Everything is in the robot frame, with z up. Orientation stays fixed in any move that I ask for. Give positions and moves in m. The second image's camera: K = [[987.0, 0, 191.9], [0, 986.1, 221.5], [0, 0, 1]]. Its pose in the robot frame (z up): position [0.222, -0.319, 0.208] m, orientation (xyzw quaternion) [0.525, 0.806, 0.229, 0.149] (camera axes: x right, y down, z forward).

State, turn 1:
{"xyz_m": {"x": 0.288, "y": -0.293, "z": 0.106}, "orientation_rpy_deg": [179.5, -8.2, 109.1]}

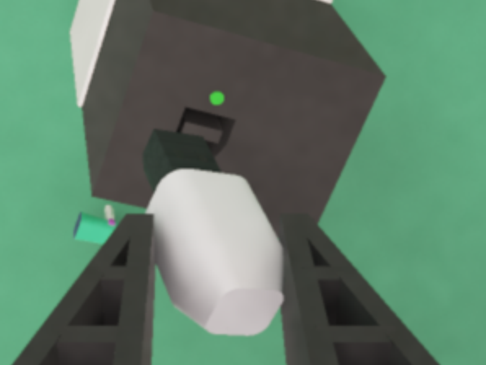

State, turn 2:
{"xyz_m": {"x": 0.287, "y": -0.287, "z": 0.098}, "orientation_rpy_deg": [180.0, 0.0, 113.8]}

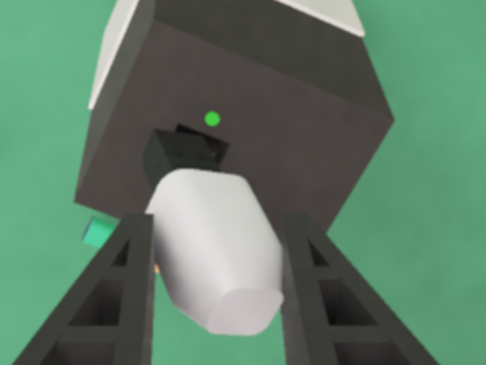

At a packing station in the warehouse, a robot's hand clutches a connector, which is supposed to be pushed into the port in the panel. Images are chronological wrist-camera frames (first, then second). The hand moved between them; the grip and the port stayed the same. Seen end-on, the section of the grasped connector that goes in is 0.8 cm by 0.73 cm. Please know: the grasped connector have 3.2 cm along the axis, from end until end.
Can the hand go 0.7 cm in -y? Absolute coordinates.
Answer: {"x": 0.287, "y": -0.294, "z": 0.098}
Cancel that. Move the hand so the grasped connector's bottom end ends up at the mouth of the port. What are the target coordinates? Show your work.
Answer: Now at {"x": 0.287, "y": -0.287, "z": 0.098}
Move by {"x": 0.002, "y": 0.005, "z": -0.005}
x: 0.287 + 0.002 = 0.289
y: -0.287 + 0.005 = -0.282
z: 0.098 - 0.005 = 0.093
=> {"x": 0.289, "y": -0.282, "z": 0.093}
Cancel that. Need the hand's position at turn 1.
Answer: {"x": 0.288, "y": -0.293, "z": 0.106}
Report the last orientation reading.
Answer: [180.0, 0.0, 113.8]
